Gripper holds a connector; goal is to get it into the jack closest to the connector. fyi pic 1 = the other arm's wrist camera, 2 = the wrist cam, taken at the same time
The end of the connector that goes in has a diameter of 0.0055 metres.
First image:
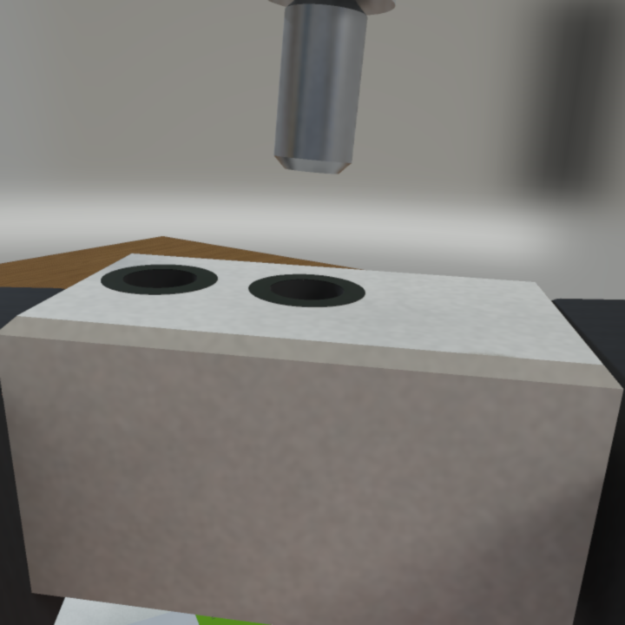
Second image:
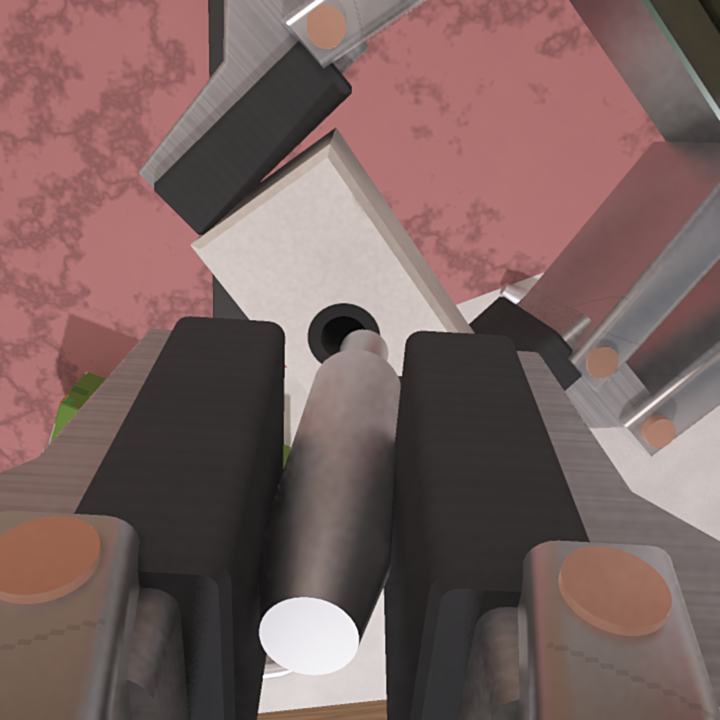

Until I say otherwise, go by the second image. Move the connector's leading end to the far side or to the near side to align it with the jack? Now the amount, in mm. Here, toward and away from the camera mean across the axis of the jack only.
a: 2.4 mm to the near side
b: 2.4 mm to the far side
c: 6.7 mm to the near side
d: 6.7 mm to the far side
b
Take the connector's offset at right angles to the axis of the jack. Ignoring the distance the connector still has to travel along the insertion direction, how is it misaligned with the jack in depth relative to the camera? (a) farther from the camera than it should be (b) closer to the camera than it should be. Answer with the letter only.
b
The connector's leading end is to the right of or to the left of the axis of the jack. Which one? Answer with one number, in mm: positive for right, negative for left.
2.6
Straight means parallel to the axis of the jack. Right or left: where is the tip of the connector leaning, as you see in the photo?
right
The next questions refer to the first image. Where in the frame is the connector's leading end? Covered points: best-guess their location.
(311, 171)
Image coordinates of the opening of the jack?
(307, 289)
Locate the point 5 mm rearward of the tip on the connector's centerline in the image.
(318, 96)
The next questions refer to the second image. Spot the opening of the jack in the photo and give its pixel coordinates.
(343, 337)
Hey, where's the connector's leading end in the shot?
(364, 349)
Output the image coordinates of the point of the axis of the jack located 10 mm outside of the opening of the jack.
(341, 369)
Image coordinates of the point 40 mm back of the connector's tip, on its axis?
(318, 585)
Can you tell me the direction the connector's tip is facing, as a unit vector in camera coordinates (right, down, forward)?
[0.08, -0.39, 0.92]
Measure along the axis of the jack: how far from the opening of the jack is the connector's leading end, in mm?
9.7 mm
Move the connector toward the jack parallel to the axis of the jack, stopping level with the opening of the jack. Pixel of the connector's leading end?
(364, 320)
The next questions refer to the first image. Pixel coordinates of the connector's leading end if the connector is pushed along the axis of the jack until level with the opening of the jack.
(306, 302)
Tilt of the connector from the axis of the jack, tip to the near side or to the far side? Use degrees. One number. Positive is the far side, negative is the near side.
-3.1
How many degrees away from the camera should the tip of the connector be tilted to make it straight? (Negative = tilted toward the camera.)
3.1°
